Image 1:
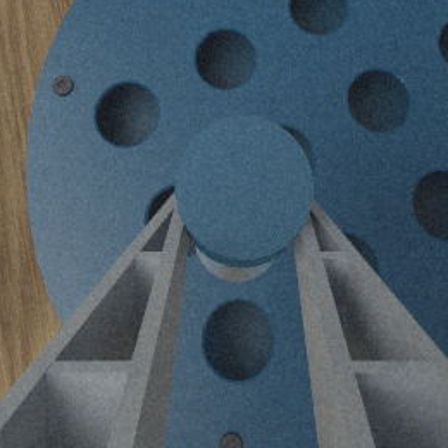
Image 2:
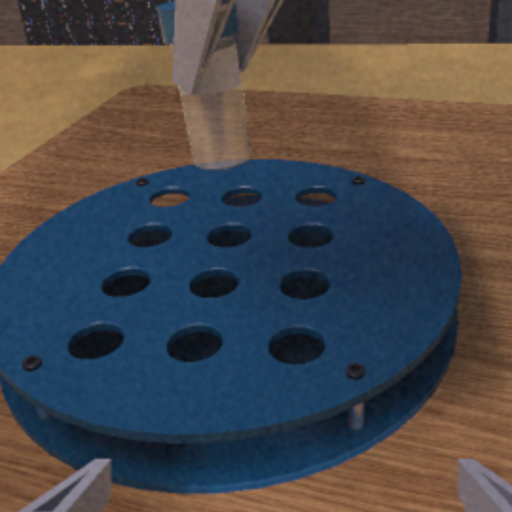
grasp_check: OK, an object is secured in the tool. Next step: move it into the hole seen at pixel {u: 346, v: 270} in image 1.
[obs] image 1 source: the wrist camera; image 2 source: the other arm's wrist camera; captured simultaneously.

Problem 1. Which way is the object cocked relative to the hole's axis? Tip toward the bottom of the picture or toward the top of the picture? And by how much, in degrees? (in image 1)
6° down
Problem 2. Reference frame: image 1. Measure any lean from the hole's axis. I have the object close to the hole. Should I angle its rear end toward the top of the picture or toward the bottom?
Bottom
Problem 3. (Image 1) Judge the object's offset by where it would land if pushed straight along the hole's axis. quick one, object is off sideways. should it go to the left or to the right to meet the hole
to the right
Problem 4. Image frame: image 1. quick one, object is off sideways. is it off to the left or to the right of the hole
to the left
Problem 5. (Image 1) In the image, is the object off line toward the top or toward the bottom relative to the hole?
Toward the top
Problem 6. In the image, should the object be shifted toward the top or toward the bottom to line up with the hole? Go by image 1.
Toward the bottom
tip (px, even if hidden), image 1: (237, 234)
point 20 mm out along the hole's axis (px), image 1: (356, 269)
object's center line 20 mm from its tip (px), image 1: (239, 215)
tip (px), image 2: (223, 160)
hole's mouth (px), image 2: (304, 283)
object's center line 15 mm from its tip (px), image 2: (214, 110)
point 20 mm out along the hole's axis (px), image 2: (301, 233)
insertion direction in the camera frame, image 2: [0.06, 0.89, 0.46]
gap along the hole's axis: 56.9 mm
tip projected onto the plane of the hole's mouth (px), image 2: (241, 320)
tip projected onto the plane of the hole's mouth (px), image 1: (238, 245)
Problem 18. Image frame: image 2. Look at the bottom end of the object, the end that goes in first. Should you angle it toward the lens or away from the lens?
away
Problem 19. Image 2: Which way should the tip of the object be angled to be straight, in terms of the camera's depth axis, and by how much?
Away from the camera, 5°
